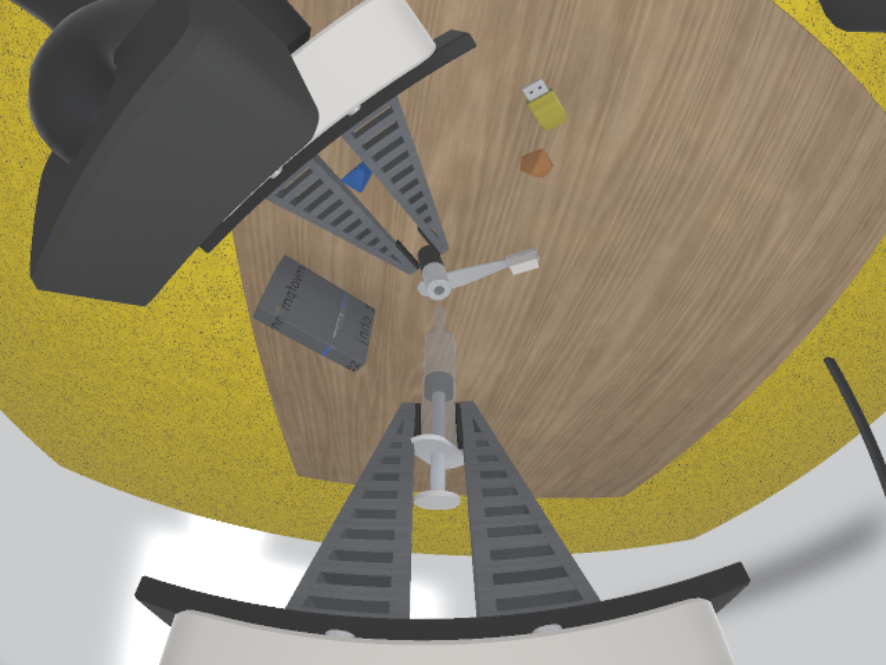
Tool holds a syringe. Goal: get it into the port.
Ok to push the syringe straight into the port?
Not yet. Tilt the syringe's tail end 12 deg right and 3 deg toward the camera, pivoting on its tip. Shift the syringe 1.6 mm right. Then guide it straight in.
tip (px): [440, 308]
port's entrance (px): [439, 290]
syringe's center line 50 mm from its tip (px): [438, 421]
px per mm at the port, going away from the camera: 1.9
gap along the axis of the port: 11.8 mm
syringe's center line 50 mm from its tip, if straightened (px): [469, 410]
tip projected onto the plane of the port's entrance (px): [435, 291]
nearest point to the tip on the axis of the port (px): [444, 308]
